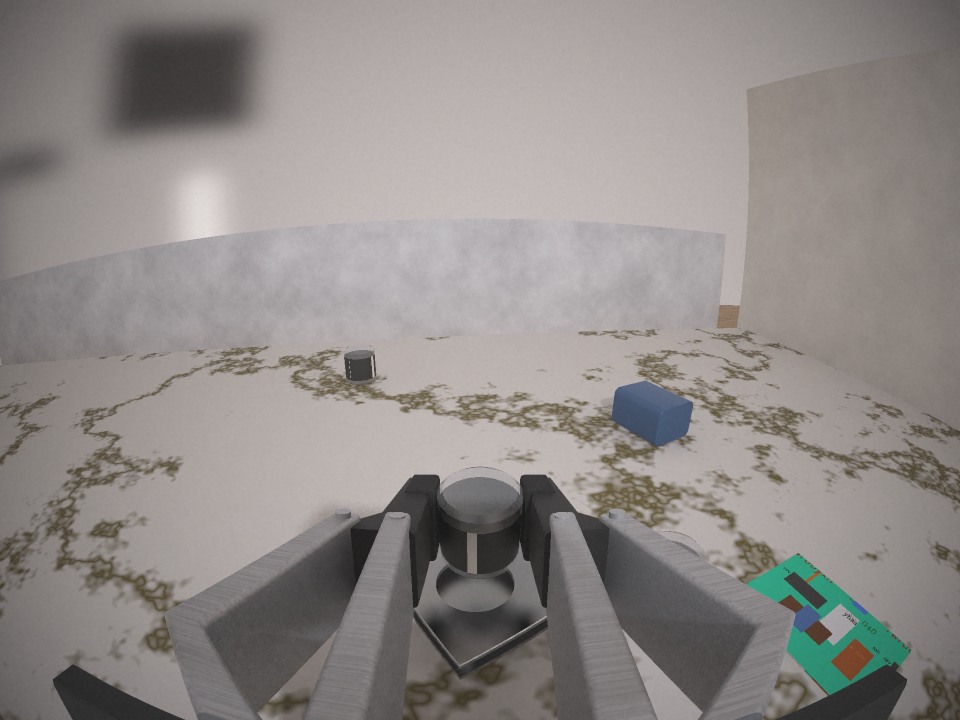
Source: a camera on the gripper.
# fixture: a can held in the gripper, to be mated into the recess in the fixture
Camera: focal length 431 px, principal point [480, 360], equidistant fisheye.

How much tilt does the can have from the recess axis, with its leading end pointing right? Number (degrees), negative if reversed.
-0.4
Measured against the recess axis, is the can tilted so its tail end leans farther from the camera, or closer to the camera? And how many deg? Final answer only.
Closer, 4.9 deg
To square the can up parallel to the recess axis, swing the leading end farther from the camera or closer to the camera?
Closer
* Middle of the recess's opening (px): [475, 582]
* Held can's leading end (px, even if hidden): [479, 552]
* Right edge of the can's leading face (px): [512, 551]
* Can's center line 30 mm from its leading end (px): [480, 495]
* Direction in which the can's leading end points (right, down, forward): [-0.01, 0.92, 0.39]
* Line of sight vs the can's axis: 41.2 deg
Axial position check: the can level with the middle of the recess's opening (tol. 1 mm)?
No
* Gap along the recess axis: 17.9 mm
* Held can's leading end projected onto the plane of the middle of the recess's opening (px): [479, 582]
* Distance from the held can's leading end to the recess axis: 1.8 mm
